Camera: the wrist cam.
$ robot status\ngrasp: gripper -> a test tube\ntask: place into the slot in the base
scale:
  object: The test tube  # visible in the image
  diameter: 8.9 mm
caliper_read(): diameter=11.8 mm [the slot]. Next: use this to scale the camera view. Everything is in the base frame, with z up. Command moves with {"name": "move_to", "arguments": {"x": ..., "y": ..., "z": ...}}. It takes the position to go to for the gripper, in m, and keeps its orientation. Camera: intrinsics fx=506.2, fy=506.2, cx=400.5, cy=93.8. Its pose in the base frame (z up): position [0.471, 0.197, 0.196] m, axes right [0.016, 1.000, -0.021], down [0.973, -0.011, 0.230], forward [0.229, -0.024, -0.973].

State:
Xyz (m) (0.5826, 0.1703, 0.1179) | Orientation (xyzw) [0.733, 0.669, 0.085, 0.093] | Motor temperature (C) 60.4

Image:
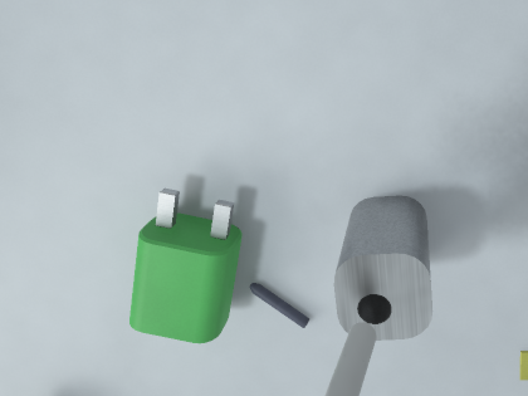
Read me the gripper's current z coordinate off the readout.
0.1179
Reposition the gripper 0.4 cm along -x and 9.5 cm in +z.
{"name": "move_to", "arguments": {"x": 0.5786, "y": 0.1703, "z": 0.2129}}
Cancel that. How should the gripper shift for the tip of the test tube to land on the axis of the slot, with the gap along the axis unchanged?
{"name": "move_to", "arguments": {"x": 0.5815, "y": 0.1731, "z": 0.1179}}
